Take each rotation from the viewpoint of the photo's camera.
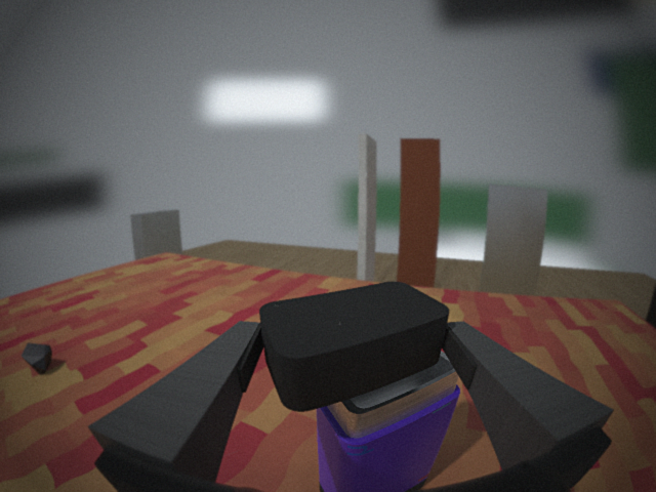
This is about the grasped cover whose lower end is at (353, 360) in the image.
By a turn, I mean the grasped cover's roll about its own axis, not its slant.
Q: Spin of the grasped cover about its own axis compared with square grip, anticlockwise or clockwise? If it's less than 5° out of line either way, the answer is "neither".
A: Anticlockwise
